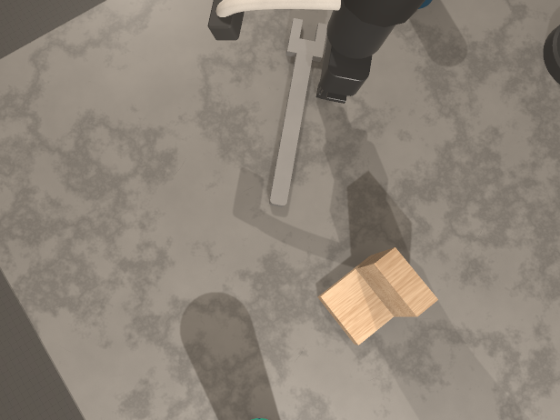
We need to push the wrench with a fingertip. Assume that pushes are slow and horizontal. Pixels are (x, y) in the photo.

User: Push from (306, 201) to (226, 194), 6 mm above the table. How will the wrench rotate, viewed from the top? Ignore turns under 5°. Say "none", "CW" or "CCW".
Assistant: CW
